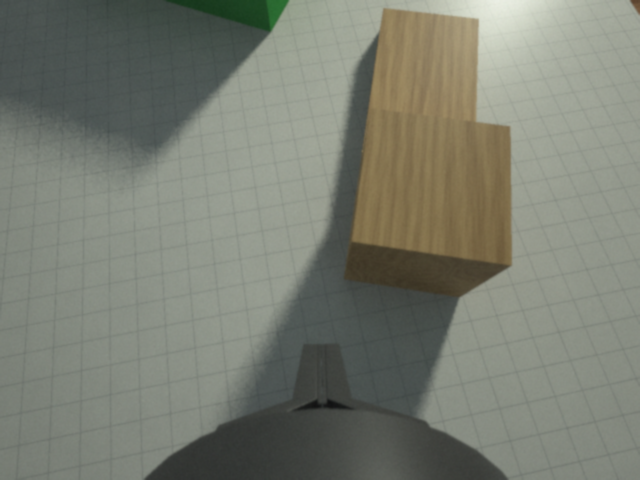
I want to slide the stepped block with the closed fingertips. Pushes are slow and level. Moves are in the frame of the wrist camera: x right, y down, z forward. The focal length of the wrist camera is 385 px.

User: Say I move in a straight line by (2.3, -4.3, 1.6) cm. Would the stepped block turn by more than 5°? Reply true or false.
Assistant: false
